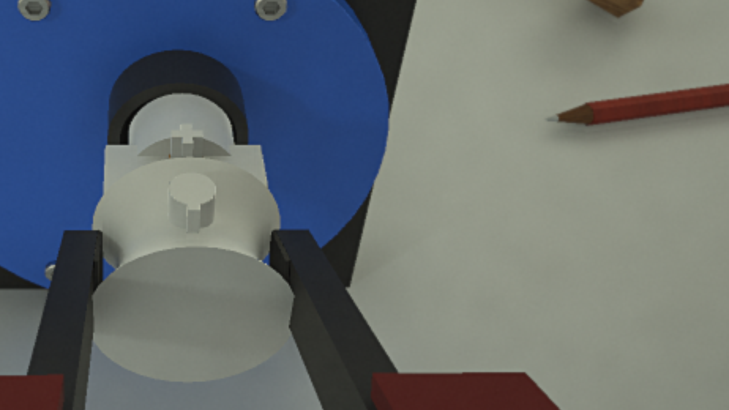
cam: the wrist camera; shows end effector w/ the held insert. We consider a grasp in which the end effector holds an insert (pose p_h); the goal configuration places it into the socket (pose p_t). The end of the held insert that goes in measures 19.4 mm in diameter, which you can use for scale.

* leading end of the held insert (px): (180, 133)
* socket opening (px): (178, 140)
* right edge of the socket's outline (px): (236, 136)
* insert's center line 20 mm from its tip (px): (184, 207)
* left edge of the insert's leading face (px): (131, 136)

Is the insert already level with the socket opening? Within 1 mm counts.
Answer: yes
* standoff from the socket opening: 0 mm
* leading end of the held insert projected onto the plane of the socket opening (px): (180, 132)

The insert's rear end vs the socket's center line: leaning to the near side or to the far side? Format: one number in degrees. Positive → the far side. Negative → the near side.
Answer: 0

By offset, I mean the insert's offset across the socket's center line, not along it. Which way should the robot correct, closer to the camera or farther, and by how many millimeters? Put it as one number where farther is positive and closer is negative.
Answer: +2 mm

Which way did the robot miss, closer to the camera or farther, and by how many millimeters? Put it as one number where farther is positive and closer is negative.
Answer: -2 mm
